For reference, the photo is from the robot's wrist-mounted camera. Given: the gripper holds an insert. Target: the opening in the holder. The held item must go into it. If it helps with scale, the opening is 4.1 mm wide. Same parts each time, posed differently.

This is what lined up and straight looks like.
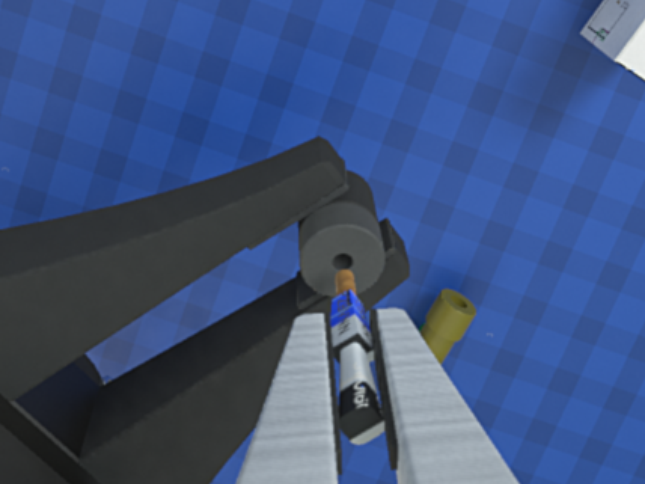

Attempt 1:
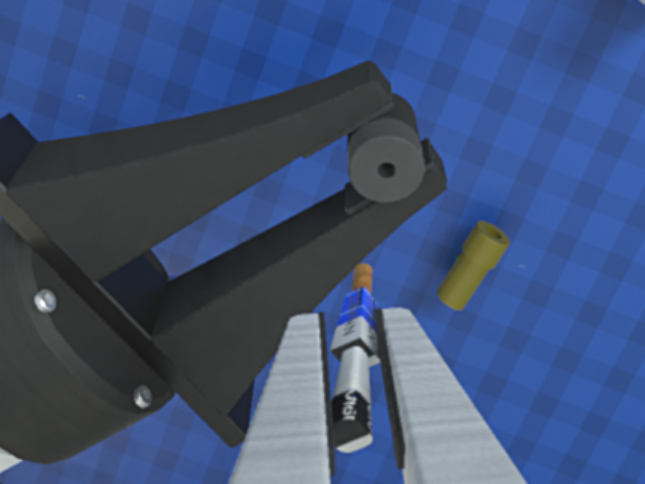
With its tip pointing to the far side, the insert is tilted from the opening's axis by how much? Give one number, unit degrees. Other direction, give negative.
-3

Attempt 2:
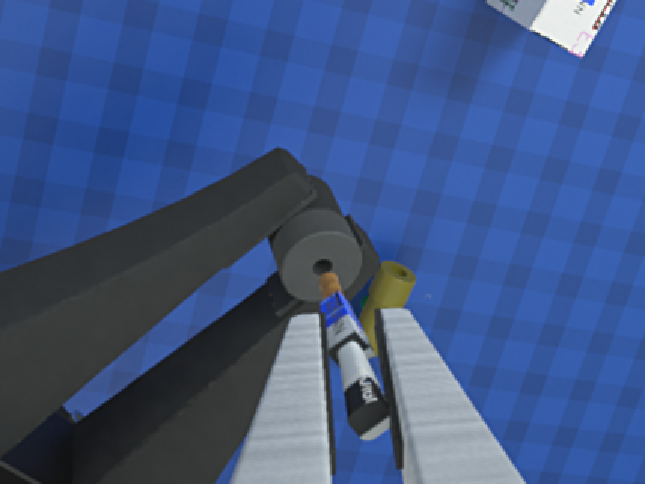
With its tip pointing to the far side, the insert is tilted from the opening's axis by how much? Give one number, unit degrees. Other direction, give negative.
+5

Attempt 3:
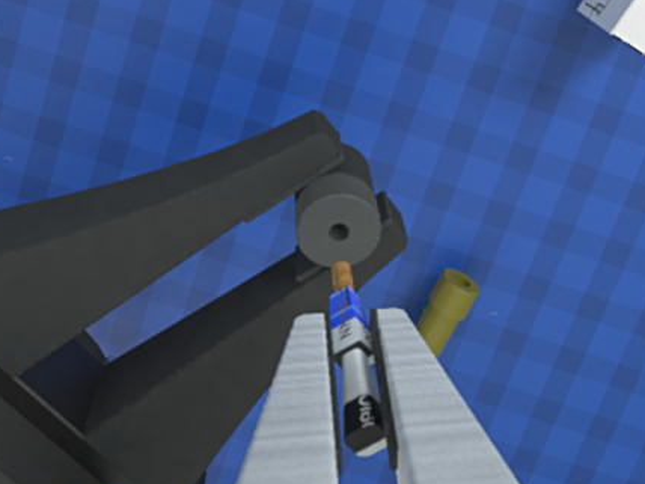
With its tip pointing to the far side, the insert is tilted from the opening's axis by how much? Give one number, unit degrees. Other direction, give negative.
-9

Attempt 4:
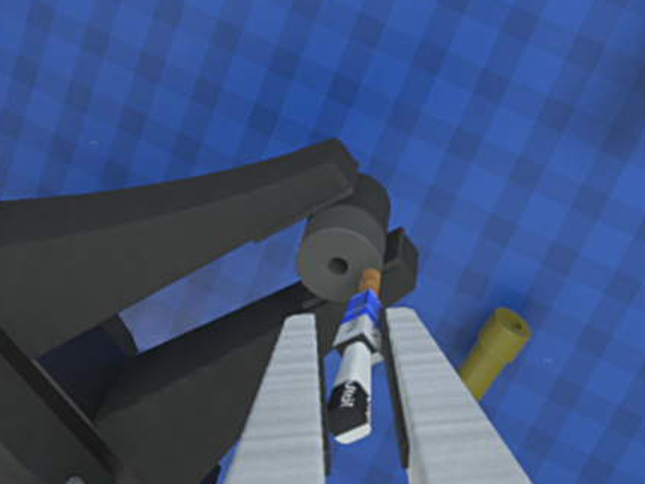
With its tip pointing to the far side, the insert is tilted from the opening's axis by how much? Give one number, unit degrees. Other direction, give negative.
0
